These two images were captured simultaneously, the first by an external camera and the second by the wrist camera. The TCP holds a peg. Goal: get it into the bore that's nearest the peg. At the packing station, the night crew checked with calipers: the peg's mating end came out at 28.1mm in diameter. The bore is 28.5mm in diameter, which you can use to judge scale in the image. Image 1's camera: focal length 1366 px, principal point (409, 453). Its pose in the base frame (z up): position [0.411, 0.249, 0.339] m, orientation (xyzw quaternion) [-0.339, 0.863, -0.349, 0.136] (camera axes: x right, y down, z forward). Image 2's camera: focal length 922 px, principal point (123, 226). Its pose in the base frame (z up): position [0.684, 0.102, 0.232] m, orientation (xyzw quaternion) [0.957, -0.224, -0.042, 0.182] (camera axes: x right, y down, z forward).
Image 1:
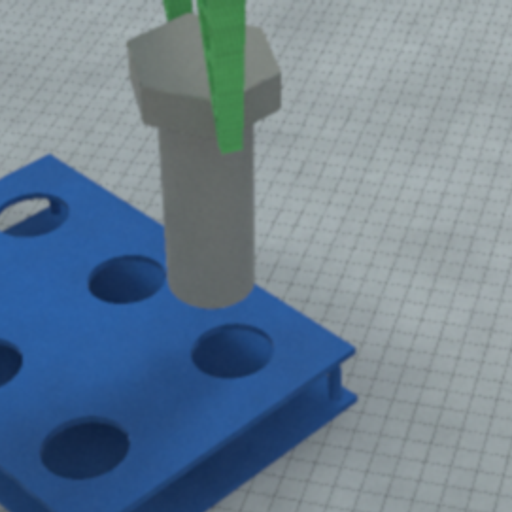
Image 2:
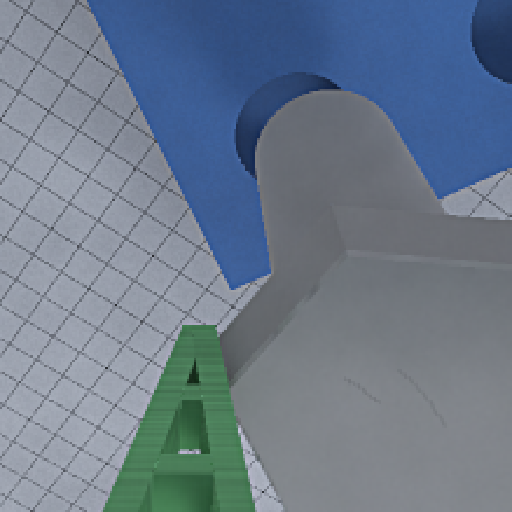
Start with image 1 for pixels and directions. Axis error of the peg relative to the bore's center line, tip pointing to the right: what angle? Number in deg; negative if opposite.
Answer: -4
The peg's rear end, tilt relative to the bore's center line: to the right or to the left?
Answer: Right
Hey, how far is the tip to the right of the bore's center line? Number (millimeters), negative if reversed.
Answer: -4.1
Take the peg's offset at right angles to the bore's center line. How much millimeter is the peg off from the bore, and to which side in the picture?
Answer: 4.1 mm to the left
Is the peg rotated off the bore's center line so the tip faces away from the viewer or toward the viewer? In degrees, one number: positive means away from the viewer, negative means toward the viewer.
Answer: +4
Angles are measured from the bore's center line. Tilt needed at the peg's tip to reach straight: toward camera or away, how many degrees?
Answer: Toward, 4°
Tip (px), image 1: (211, 283)
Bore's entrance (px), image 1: (232, 350)
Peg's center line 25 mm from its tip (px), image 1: (209, 223)
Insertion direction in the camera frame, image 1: [0.00, 0.69, 0.72]
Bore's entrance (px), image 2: (296, 133)
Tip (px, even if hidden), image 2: (325, 155)
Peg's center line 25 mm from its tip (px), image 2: (343, 204)
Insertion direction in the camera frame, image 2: [0.00, -0.37, 0.93]
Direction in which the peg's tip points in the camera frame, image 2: [0.07, -0.42, 0.91]
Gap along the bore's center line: 30.3 mm
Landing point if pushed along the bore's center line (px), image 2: (298, 116)
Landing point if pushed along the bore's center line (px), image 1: (220, 353)
